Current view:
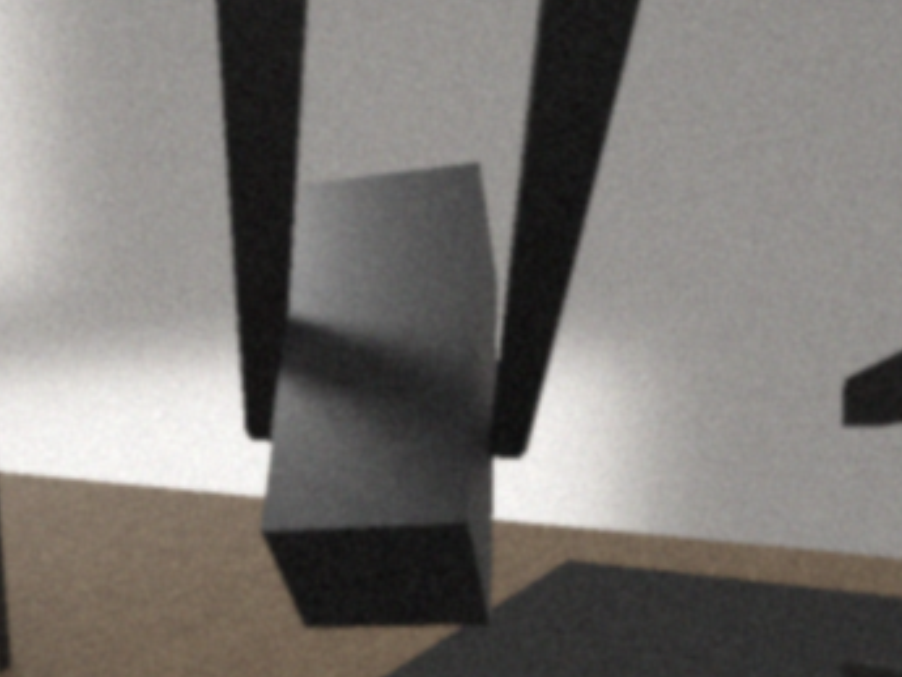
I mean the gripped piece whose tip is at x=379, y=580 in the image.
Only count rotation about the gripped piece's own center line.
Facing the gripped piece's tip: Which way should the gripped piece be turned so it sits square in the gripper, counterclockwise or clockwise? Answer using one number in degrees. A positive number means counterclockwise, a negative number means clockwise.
-13
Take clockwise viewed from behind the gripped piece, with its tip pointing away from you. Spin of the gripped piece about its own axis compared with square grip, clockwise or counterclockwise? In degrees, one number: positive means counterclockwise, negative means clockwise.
-13
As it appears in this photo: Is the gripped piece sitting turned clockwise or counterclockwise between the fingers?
Counterclockwise
